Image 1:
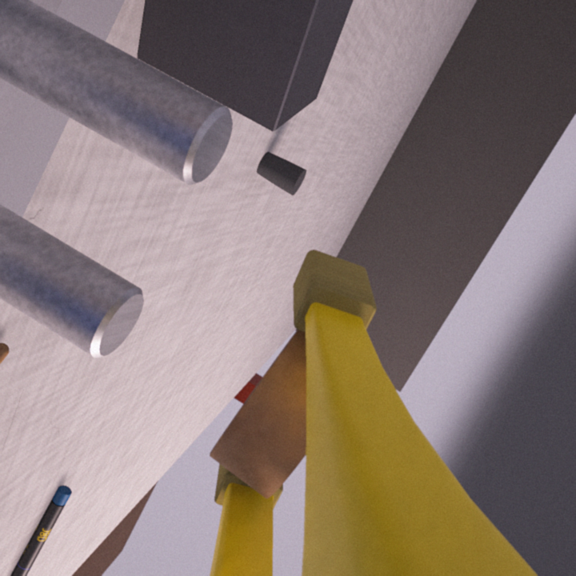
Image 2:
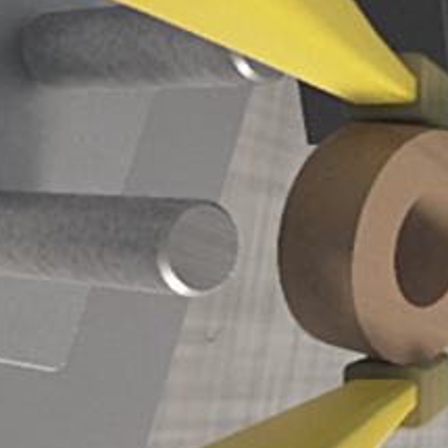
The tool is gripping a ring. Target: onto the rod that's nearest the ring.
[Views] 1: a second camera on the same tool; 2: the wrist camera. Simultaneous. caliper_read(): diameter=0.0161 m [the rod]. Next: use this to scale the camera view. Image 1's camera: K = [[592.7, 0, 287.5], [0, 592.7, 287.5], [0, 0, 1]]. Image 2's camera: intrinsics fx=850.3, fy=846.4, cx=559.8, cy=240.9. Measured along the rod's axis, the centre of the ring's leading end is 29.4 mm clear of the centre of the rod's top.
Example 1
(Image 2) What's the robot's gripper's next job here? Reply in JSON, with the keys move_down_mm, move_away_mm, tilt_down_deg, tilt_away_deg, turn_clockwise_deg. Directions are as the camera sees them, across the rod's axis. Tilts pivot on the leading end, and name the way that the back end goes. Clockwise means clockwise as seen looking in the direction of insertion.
{"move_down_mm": 3.9, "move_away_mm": -3.0, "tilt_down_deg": -6, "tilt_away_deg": 0, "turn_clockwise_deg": 0}
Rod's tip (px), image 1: (122, 325)
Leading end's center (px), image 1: (262, 380)
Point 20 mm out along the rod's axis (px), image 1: (207, 377)
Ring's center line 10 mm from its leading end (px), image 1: (304, 411)
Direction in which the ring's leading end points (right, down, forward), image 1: [-0.81, -0.58, 0.08]
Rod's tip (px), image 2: (204, 248)
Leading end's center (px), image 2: (360, 234)
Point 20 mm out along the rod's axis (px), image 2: (297, 255)
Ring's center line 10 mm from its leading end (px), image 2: (414, 245)
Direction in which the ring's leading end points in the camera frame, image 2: [-0.88, -0.16, 0.44]
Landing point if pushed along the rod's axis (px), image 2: (220, 225)
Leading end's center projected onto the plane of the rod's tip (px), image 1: (136, 304)
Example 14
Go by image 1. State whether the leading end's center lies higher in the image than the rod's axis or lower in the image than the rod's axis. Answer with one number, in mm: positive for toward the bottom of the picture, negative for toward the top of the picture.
-5
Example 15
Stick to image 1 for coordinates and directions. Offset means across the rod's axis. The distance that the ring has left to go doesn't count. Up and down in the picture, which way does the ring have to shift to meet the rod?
Down
